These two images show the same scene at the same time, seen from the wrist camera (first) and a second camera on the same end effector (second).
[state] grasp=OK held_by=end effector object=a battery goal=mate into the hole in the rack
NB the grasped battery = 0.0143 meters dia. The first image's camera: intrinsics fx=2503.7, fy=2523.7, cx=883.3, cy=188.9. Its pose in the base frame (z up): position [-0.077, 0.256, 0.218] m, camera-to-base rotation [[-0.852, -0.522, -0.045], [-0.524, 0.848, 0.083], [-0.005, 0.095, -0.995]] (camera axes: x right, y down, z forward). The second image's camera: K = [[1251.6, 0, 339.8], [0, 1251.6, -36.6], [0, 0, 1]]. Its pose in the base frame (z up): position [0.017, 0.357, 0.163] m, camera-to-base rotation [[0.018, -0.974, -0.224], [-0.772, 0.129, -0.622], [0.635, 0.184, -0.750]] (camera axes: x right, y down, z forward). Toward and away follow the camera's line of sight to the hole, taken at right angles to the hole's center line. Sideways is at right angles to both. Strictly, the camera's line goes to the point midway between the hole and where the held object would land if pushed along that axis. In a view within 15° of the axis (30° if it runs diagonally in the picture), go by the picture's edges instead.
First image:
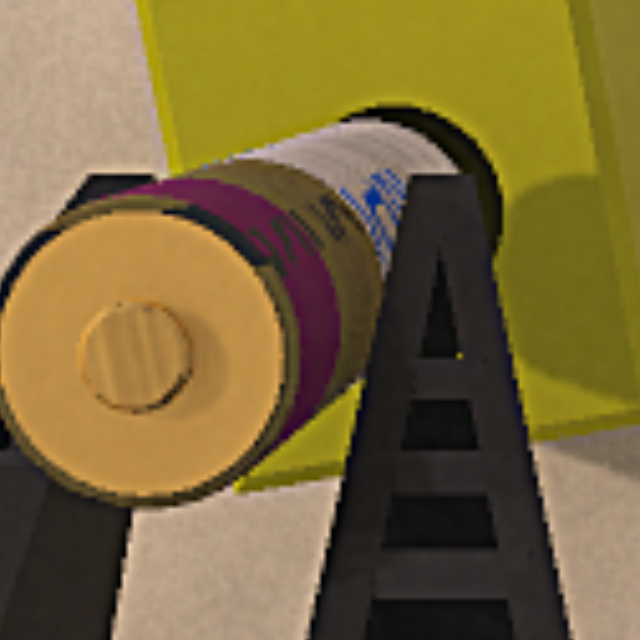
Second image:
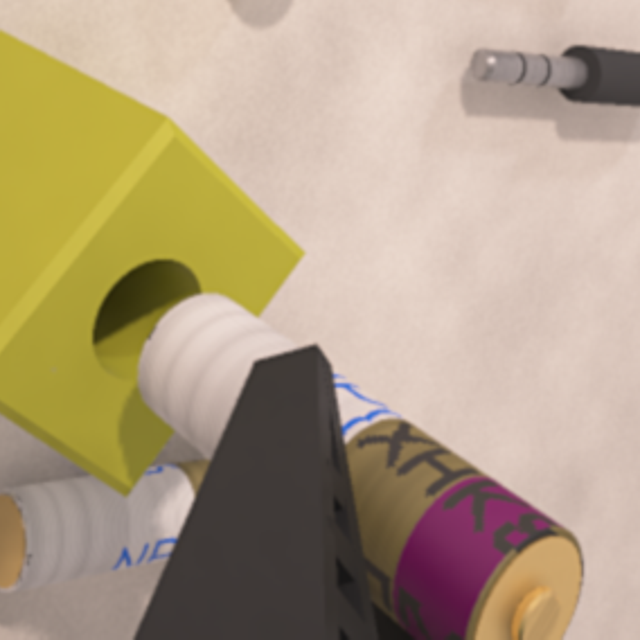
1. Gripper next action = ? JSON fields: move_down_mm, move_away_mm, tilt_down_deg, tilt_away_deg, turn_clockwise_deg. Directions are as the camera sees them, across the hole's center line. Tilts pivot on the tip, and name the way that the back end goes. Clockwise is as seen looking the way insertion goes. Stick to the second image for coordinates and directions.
{"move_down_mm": -0.1, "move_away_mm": 0.0, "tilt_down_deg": 0, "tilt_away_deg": 0, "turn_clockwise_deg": 0}
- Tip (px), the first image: (367, 230)
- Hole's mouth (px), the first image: (396, 213)
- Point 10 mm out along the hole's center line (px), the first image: (365, 229)
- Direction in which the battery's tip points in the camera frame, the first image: [0.00, -0.09, 1.00]
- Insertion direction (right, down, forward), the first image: [0.01, -0.09, 1.00]
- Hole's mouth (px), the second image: (149, 319)
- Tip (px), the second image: (192, 354)
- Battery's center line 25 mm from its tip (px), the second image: (334, 463)
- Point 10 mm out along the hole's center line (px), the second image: (196, 355)
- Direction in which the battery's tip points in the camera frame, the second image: [-0.64, -0.19, 0.75]
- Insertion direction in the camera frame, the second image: [-0.63, -0.18, 0.75]
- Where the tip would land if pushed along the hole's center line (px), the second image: (148, 320)
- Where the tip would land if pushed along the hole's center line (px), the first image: (396, 215)

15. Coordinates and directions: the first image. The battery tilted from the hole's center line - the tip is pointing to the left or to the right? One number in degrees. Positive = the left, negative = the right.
0

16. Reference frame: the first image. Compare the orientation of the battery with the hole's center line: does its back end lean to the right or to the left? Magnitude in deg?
0 degrees
